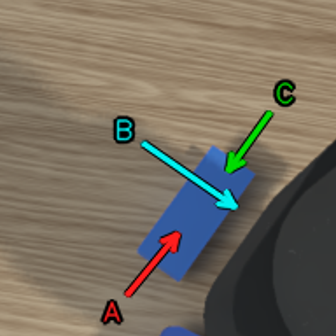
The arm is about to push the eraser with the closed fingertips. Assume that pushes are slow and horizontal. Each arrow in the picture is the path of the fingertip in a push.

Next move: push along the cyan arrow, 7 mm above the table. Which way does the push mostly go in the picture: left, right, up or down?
right

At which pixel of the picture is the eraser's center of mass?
(195, 214)

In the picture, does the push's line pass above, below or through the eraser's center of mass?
Above it

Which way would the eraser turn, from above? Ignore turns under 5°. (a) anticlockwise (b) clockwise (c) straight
b
